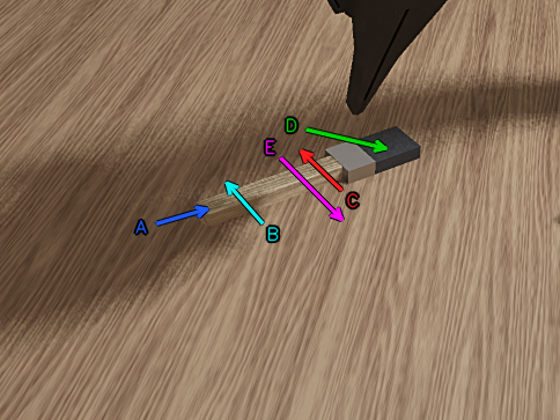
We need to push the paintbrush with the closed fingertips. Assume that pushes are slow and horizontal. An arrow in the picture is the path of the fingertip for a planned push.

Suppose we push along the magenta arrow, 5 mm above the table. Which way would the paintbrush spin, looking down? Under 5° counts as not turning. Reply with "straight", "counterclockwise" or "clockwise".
counterclockwise
